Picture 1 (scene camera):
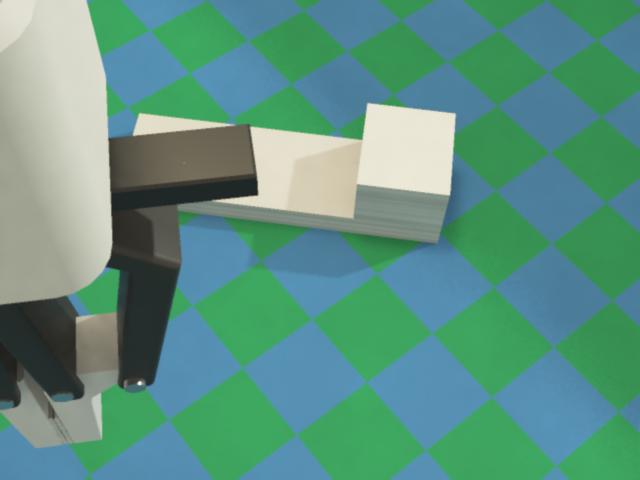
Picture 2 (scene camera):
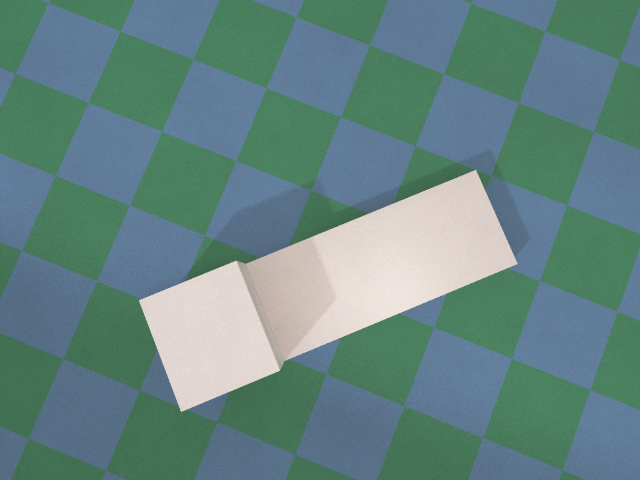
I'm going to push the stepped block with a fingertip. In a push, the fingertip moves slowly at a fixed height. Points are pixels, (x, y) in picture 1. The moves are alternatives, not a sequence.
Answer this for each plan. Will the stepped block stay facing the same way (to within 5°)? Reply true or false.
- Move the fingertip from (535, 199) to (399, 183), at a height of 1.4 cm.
true
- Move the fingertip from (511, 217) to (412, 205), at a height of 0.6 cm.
true
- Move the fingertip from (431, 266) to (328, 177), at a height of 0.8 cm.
false
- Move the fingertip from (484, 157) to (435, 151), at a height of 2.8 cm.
true
